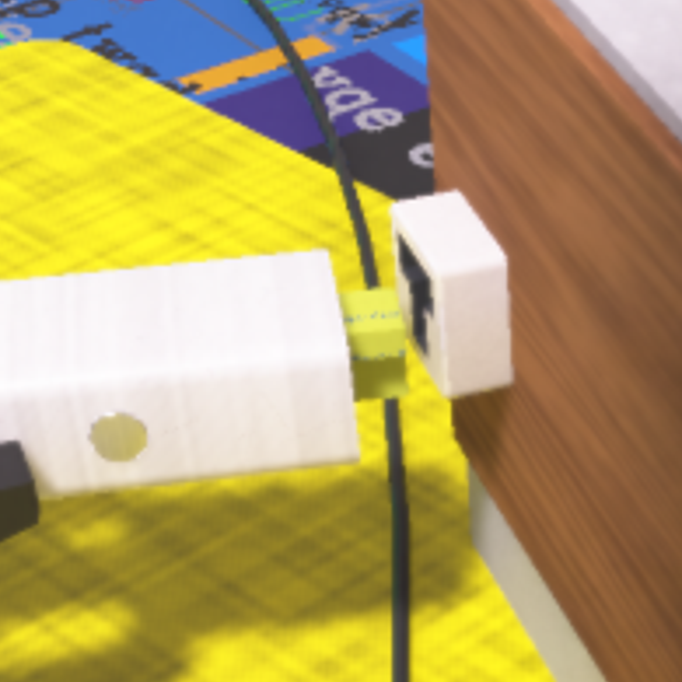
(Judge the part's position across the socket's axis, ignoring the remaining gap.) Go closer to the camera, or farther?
Closer.

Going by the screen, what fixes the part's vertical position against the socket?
Bring it higher

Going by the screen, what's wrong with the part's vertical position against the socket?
It's low

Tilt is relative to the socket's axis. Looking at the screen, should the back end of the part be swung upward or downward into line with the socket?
downward

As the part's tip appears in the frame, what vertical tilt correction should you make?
Tip tilted up

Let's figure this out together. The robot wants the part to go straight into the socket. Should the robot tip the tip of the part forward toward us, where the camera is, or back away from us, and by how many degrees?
Back away from us, 10 degrees.

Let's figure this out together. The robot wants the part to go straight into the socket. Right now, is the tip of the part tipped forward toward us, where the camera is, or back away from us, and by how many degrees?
Forward toward us, 10 degrees.
